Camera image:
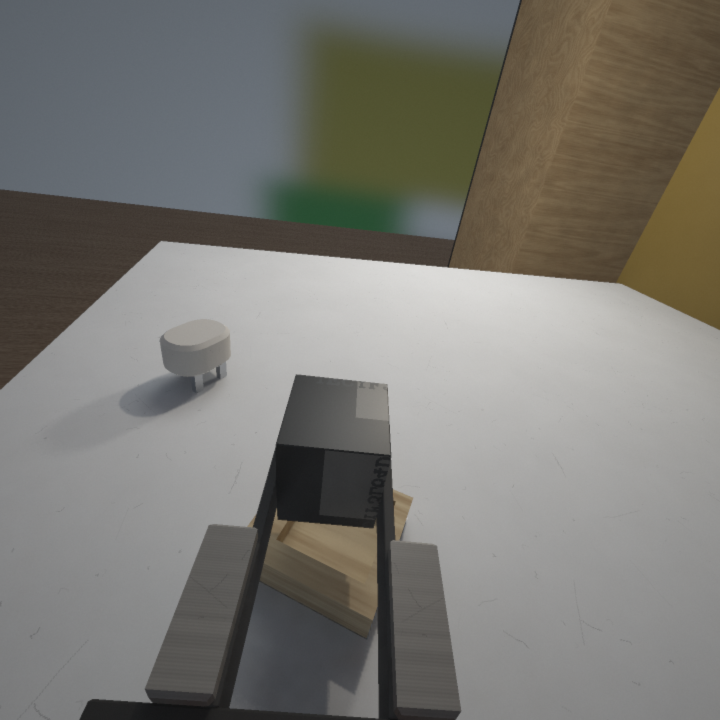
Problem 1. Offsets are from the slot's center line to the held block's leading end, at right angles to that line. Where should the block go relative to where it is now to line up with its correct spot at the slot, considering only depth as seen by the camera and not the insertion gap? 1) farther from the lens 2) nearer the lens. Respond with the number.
1
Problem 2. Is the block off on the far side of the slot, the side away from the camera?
No
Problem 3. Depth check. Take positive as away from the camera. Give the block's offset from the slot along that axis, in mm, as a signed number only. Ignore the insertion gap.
-1
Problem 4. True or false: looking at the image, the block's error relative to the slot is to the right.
False
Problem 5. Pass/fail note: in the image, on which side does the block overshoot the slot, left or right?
Left
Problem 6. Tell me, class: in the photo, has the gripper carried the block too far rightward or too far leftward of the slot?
It has carried it too far leftward.
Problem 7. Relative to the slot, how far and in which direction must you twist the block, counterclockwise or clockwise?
Twist it 21° clockwise.
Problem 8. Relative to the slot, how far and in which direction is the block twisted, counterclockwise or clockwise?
It's twisted 21° counterclockwise.
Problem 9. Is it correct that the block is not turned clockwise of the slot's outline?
Yes
